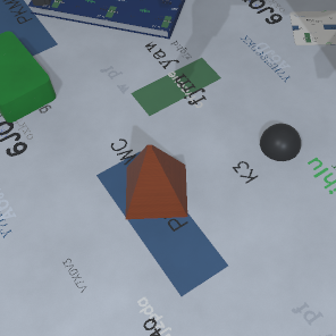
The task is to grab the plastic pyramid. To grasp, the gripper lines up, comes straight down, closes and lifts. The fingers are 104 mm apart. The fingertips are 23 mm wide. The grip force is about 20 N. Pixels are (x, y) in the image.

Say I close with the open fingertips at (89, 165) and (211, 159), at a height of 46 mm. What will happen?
It's held firmly, and lifts cleanly.
